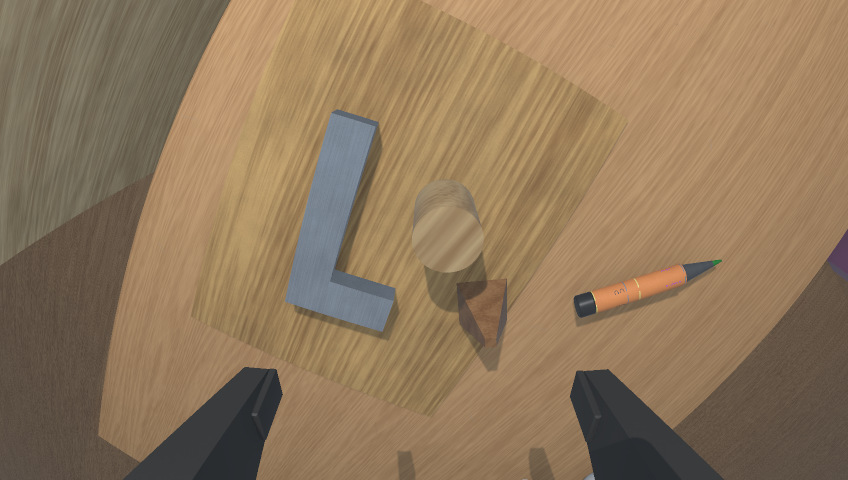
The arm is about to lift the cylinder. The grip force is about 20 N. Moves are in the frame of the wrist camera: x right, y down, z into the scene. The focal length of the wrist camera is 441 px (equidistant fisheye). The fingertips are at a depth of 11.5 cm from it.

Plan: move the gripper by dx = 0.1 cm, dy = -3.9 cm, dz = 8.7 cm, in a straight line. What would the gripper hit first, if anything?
Nothing

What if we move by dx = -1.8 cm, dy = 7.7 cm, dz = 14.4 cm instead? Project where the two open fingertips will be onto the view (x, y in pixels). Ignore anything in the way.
(332, 423) and (461, 426)

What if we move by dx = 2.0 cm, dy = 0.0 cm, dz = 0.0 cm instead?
(350, 385) and (635, 377)

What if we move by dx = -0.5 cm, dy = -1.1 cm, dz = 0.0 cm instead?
(260, 343) and (557, 346)

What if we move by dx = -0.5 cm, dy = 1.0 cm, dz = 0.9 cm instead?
(276, 402) and (545, 406)

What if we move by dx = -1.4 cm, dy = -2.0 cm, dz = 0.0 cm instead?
(230, 310) and (526, 315)

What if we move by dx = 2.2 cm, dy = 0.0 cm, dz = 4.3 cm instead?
(374, 347) and (590, 344)

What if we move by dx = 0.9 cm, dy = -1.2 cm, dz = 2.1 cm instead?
(326, 328) and (580, 327)
